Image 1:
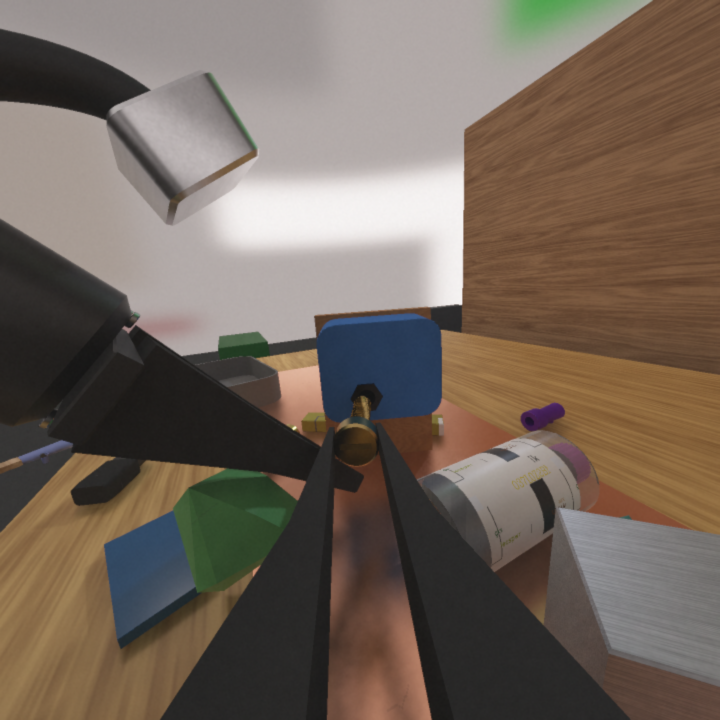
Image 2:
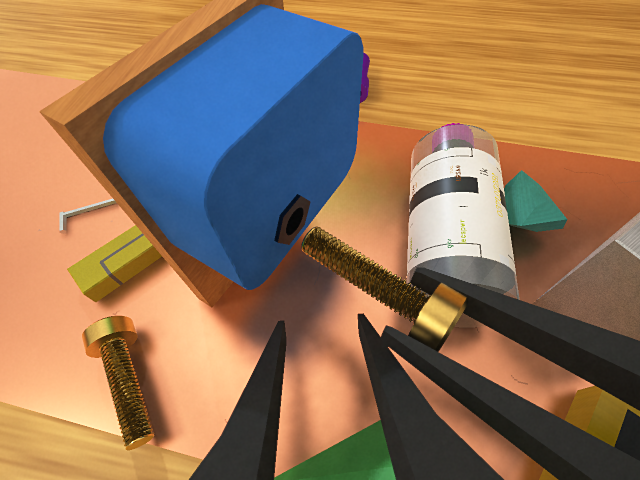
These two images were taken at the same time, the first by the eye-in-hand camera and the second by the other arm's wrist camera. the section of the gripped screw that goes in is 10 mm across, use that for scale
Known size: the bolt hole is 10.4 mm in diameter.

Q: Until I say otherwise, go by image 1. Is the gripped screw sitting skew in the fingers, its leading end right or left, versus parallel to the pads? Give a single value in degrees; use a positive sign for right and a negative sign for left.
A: 6
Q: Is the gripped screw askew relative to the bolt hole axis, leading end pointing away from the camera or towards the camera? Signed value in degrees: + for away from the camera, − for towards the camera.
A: 4
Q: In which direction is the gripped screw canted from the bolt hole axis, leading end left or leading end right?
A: Right
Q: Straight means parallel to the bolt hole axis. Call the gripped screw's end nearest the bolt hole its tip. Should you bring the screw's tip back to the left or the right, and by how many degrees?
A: The left, 6°
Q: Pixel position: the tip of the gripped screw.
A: (362, 404)
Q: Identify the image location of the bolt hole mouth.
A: (366, 398)
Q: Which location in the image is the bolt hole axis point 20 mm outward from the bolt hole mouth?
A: (369, 412)
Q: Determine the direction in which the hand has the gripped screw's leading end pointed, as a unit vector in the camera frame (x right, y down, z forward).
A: [0.06, -0.18, 0.98]
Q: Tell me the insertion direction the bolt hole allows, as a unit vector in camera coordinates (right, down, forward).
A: [-0.06, -0.24, 0.97]
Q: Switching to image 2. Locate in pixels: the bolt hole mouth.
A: (294, 221)
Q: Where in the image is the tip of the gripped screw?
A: (310, 239)
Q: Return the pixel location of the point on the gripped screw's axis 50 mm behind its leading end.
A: (450, 328)
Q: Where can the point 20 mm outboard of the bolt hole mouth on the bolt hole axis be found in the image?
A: (346, 247)
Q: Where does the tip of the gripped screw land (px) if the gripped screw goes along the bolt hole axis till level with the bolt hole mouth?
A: (289, 228)
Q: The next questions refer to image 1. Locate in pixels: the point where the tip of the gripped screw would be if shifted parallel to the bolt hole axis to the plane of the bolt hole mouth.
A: (361, 398)
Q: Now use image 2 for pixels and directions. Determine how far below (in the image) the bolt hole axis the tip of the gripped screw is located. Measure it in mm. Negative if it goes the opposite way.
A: 2.8
